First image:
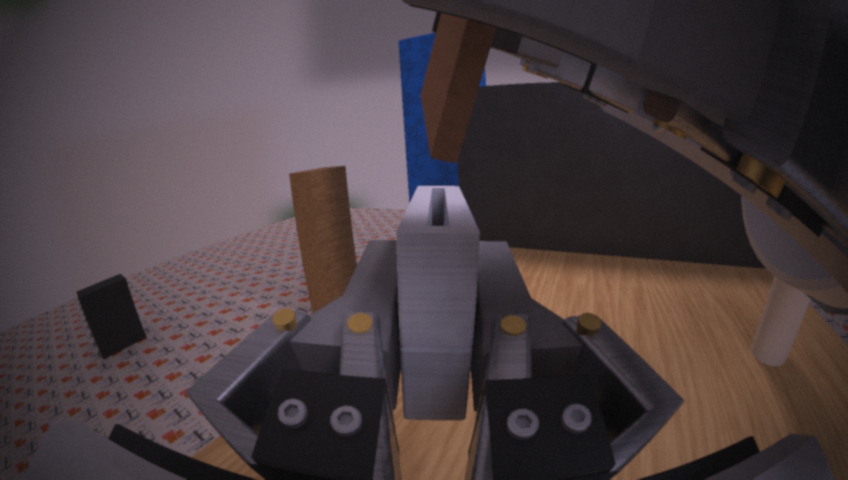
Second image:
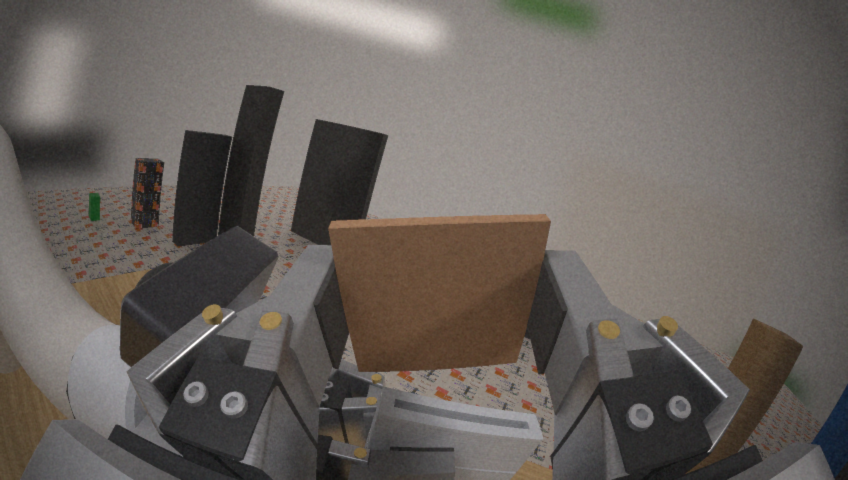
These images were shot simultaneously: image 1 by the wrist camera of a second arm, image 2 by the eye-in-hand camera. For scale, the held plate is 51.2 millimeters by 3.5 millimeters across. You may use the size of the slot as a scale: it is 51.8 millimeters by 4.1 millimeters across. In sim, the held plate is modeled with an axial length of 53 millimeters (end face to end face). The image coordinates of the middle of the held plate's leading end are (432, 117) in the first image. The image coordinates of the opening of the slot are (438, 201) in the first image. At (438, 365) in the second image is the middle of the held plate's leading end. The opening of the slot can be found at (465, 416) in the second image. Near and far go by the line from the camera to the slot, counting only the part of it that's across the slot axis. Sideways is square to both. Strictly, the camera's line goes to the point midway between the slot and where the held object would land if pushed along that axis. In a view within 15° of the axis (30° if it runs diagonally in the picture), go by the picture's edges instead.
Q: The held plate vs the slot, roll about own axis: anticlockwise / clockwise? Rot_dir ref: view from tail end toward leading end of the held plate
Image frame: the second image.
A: Anticlockwise

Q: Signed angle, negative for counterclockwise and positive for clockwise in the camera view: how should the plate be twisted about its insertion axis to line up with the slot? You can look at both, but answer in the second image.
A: 6°

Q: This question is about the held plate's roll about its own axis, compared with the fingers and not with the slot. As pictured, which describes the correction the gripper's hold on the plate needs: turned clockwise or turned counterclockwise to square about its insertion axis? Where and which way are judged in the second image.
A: It needs to be turned clockwise.

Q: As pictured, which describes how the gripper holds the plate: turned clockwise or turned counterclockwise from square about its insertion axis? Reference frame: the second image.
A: It's held turned counterclockwise from square.

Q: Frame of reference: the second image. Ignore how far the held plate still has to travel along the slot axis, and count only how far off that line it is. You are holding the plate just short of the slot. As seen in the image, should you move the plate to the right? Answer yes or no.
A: Yes

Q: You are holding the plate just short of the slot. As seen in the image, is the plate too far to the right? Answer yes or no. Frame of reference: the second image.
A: No

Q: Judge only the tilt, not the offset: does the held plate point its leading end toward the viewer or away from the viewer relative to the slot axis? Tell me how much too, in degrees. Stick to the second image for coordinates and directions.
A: Away, 19 degrees

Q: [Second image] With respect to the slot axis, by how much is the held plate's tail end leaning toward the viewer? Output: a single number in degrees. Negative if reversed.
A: 19

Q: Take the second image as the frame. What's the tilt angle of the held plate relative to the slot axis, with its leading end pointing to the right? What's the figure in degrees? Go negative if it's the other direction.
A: 10

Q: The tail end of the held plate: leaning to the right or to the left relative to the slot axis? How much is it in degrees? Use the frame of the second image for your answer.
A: Left, 10 degrees

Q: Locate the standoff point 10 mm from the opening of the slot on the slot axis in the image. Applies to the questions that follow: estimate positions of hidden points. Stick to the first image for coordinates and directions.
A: (438, 161)

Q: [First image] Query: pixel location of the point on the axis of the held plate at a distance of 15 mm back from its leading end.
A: (451, 44)

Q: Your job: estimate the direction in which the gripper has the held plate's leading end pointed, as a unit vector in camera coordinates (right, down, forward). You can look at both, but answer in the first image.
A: [-0.23, 0.81, 0.53]

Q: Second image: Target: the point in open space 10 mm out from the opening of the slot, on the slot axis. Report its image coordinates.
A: (475, 398)

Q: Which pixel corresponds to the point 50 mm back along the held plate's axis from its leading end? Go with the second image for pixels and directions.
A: (442, 229)

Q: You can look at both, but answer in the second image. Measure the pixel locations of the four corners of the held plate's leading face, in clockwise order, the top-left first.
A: (359, 364), (514, 355), (516, 363), (358, 372)

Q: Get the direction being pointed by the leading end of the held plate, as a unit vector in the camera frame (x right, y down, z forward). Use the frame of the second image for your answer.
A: [0.01, 0.85, 0.52]

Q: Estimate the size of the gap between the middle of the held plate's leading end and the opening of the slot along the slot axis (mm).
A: 20 mm

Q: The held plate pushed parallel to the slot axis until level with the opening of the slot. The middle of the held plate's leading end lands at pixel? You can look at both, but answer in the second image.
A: (421, 406)

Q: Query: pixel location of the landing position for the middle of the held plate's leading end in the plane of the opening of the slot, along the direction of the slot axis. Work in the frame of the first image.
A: (431, 214)

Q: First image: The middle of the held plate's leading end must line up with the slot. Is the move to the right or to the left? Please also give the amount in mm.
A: Right, 1 mm

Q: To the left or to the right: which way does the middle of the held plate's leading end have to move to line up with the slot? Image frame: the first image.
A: Right
